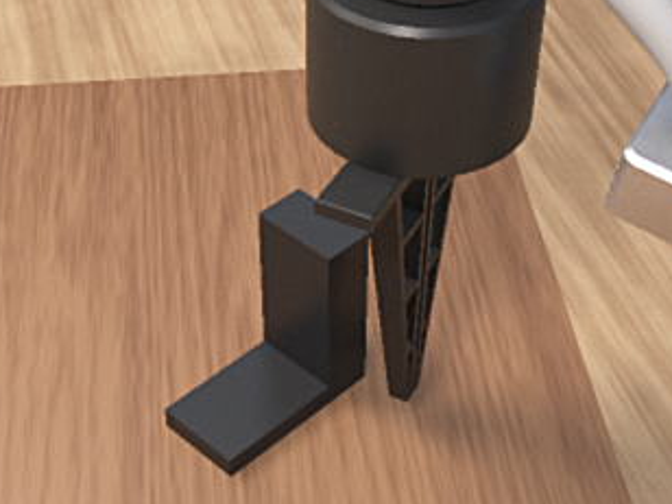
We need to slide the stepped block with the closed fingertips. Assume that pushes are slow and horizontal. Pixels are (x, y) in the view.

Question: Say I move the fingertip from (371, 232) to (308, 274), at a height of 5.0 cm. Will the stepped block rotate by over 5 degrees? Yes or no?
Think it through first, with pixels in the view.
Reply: In the view, it goes mostly left.
The center of mass is at (298, 324). Projected to the push's height, it's at (297, 282).
The push's line passes through the center of mass.
Pushing left, through the center of mass, slides it with almost no turn.
Answer: No
